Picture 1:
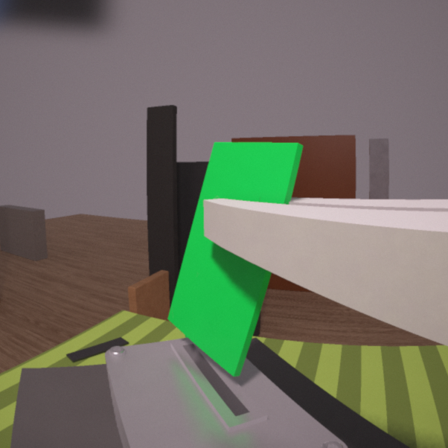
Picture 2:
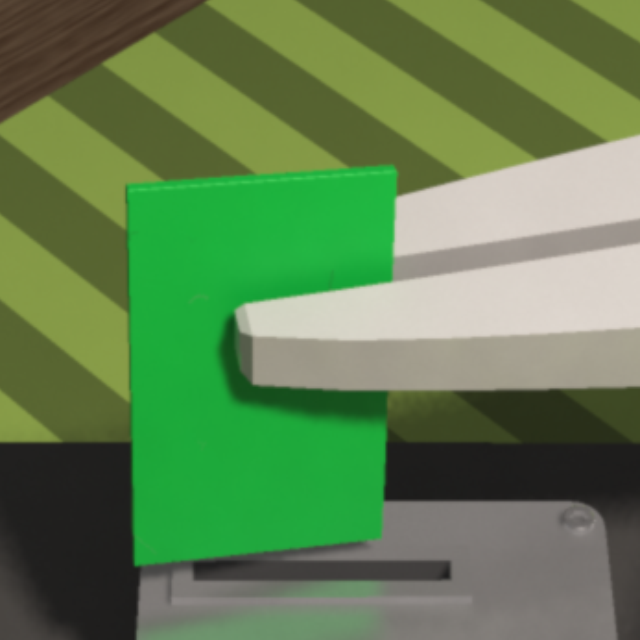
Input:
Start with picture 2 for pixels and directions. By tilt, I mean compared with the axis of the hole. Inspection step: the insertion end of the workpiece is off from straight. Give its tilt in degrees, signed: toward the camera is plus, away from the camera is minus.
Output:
16.1°

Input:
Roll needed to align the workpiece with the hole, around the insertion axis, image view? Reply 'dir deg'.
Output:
cw 11.1

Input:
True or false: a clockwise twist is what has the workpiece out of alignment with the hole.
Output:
False

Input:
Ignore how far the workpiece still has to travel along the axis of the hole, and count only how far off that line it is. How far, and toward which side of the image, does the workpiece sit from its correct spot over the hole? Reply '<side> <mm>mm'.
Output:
left 12.6mm
